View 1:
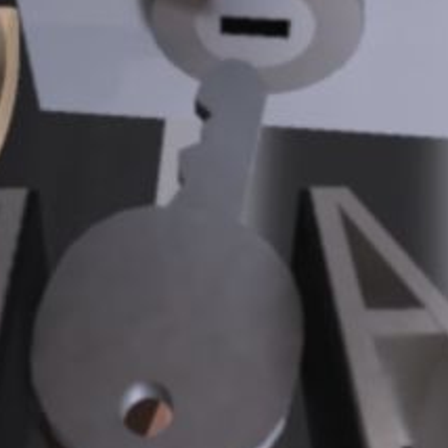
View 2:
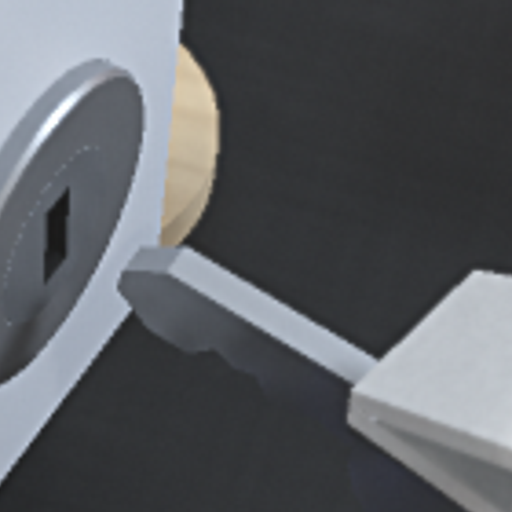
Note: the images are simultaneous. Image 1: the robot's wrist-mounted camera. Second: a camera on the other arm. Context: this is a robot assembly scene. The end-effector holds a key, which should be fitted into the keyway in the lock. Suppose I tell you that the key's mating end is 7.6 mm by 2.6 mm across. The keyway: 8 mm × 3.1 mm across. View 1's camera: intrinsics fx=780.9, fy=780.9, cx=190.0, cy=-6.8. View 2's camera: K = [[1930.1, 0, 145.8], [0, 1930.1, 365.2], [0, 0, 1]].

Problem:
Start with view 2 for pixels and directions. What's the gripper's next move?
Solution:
Tilt the key's back end 4° toward the top of the picture and 7° to the near side, pivoting on its tip. Shift the key 2 mm to the near side. Then push it straight in.
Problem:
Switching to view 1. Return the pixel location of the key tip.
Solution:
(238, 67)
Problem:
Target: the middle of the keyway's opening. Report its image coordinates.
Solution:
(254, 26)
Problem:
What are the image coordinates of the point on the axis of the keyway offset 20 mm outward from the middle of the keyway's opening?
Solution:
(248, 173)
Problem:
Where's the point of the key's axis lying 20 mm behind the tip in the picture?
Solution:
(197, 225)
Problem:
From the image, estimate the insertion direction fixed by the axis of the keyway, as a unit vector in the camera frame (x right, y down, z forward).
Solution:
[0.09, -0.67, 0.73]
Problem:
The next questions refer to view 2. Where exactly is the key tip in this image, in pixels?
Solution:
(128, 267)
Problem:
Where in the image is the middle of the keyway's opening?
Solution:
(56, 236)
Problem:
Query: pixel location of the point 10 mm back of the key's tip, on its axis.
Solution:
(251, 341)
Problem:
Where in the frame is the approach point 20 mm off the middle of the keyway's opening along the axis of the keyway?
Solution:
(310, 364)
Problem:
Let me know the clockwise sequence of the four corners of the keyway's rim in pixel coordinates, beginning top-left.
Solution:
(69, 184), (66, 257), (43, 286), (44, 214)
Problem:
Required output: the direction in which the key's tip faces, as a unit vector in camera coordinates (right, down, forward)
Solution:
[-0.85, -0.51, 0.13]
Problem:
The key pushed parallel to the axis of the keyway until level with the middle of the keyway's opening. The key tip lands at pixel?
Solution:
(66, 236)
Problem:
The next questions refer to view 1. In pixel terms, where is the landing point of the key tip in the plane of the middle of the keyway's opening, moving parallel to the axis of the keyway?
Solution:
(240, 35)
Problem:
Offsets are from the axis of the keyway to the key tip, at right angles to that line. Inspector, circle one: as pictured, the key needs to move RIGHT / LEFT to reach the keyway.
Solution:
Right
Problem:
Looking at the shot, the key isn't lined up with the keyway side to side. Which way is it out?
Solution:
Left
